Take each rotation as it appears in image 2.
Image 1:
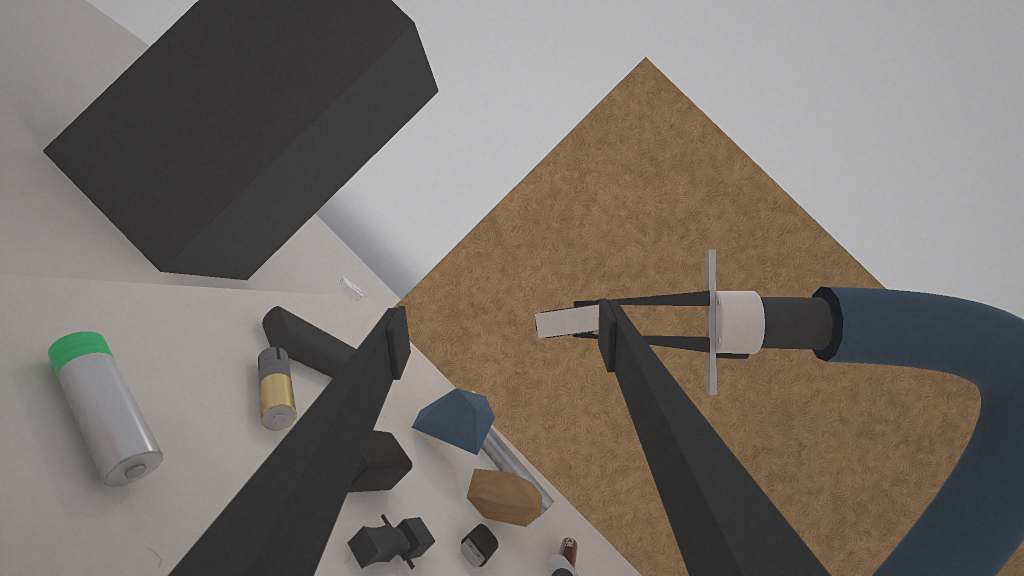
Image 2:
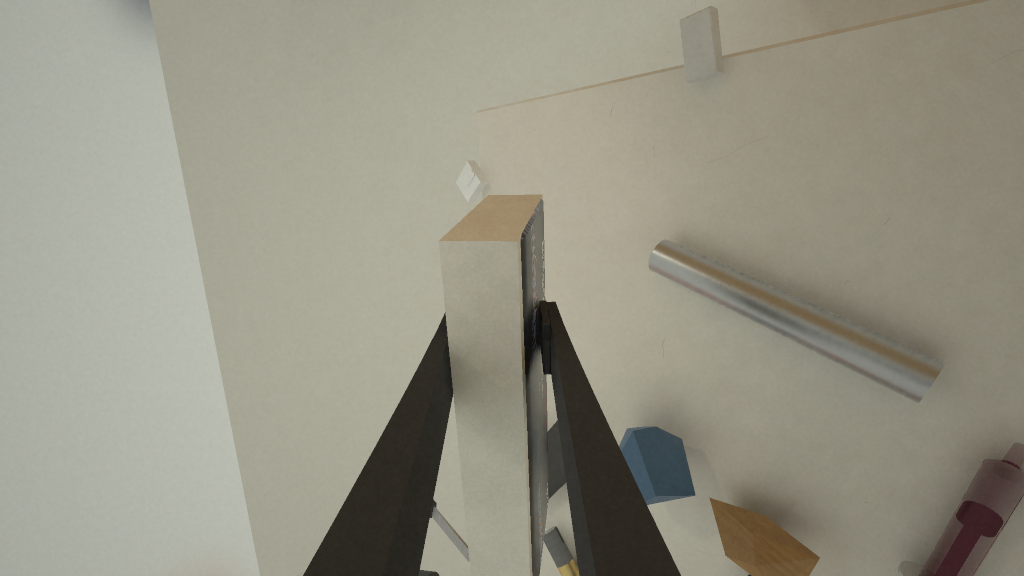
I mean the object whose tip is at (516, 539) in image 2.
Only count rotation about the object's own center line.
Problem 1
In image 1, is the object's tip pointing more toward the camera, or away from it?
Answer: Toward
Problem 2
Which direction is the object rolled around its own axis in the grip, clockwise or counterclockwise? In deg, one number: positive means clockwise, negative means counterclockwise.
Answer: 9
